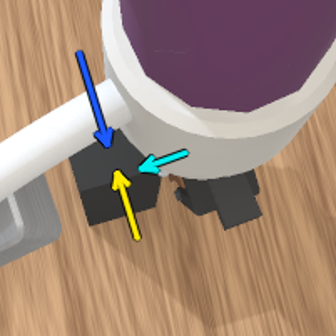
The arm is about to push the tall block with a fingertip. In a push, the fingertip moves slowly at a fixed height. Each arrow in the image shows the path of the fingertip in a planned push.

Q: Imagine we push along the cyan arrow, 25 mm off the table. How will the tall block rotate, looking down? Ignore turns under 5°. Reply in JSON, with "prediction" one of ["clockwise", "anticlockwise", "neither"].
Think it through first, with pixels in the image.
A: The push goes from (185, 152) to (141, 168).
In the image, it goes mostly left.
The center of mass is at (113, 172). Projected to the push's height, it's at (113, 178).
The push's line passes through the center of mass.
Pushing left, through the center of mass, slides it with almost no turn.
Answer: {"prediction": "neither"}
